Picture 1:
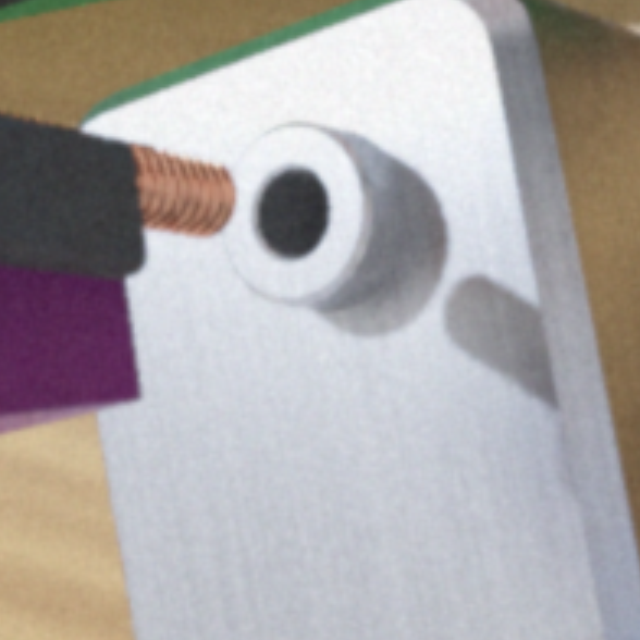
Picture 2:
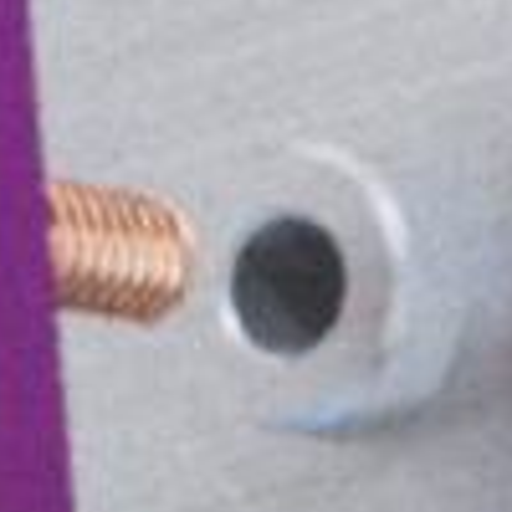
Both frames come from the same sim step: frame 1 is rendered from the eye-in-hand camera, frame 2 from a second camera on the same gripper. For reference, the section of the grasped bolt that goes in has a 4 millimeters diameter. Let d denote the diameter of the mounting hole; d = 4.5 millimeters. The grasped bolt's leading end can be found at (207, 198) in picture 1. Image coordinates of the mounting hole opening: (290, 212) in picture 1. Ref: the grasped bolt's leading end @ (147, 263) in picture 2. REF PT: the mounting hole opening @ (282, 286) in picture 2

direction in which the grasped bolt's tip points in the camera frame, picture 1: [0.43, 0.01, 0.90]
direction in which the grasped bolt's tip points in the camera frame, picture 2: [0.42, 0.00, 0.91]
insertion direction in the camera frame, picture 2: [0.43, 0.00, 0.90]
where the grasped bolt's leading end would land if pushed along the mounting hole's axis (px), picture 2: (279, 288)
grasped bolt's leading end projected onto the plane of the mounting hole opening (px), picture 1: (291, 214)
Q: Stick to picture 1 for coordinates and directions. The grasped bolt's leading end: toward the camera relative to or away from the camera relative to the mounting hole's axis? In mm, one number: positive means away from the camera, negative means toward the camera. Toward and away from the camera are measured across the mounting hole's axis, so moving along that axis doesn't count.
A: -0.1
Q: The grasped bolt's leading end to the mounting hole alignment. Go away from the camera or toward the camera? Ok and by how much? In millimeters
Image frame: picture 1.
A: 0.1 mm away
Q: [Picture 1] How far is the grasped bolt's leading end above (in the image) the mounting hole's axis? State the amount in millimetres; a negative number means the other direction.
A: -0.1
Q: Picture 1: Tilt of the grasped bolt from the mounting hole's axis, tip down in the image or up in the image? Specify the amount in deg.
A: 0 degrees
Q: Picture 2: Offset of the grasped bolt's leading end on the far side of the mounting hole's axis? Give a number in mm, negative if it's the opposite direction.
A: 0.1
